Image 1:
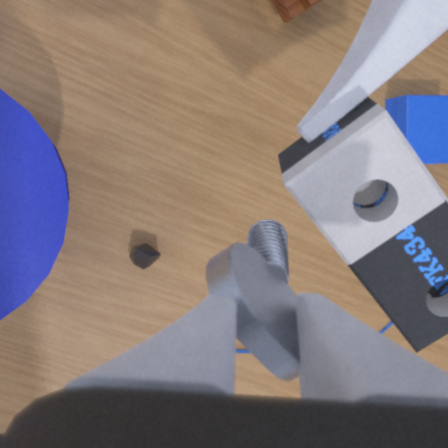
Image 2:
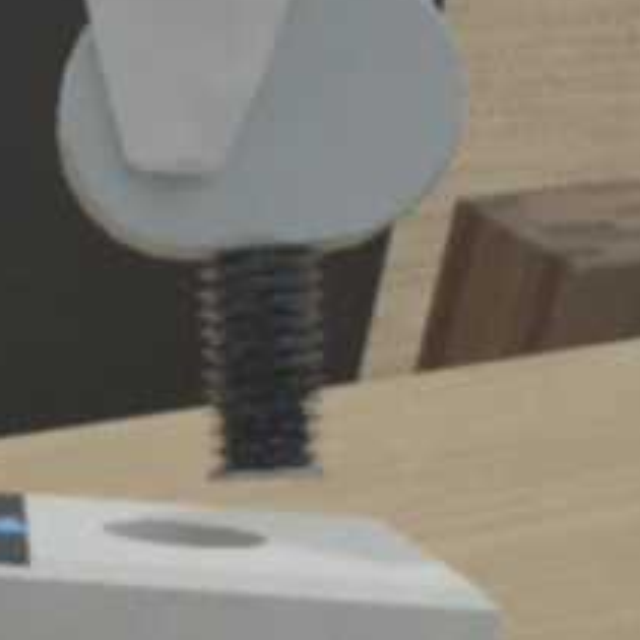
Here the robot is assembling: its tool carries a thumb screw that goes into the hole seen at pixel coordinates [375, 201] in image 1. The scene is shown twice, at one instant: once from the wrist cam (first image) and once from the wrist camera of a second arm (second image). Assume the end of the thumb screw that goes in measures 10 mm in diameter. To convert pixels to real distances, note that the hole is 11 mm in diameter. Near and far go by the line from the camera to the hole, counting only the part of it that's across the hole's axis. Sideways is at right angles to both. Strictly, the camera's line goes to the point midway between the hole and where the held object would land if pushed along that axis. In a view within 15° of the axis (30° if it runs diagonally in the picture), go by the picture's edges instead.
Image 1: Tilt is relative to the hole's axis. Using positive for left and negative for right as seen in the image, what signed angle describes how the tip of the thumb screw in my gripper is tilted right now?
-6°

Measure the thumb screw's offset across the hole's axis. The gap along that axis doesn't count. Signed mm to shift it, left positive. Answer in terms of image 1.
-27 mm

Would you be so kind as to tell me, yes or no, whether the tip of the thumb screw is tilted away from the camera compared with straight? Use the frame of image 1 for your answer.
No
